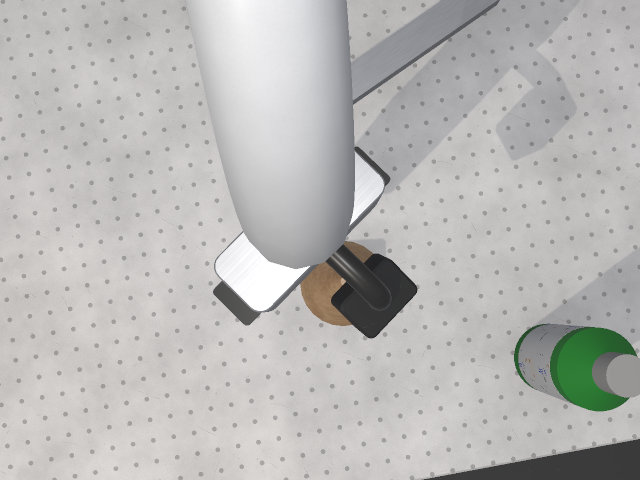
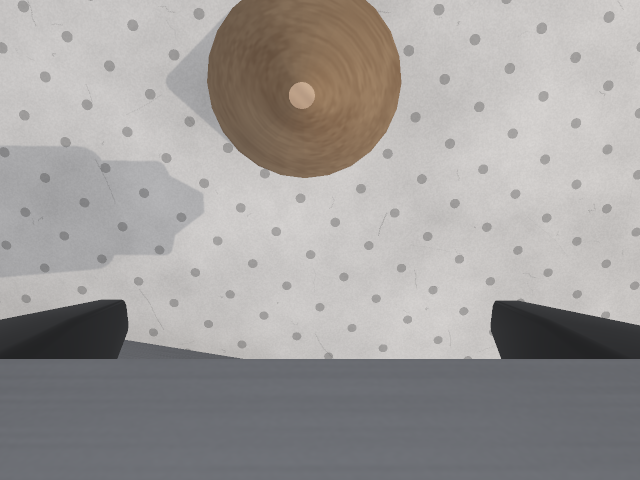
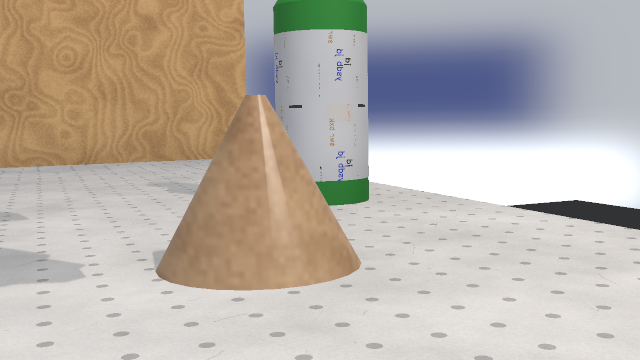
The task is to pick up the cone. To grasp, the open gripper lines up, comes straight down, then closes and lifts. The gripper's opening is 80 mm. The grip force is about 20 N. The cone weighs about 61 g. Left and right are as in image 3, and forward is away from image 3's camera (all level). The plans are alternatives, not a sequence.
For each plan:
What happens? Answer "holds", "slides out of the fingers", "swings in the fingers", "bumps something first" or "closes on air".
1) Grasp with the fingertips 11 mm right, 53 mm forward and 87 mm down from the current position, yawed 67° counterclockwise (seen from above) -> slides out of the fingers
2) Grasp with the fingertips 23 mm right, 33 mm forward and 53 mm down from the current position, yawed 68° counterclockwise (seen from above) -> slides out of the fingers
